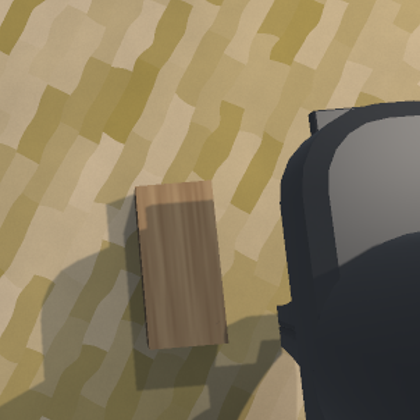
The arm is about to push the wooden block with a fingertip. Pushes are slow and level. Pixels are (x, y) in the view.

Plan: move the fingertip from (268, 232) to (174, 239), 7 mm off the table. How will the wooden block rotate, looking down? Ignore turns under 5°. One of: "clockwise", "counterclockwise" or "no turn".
counterclockwise
